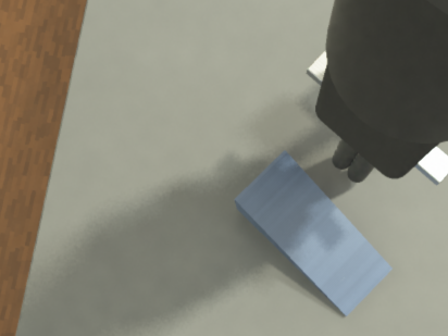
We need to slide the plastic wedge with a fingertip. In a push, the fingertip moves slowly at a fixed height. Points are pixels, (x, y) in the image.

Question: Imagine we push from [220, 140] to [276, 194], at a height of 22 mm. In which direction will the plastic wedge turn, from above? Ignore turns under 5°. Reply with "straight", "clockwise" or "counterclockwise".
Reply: straight
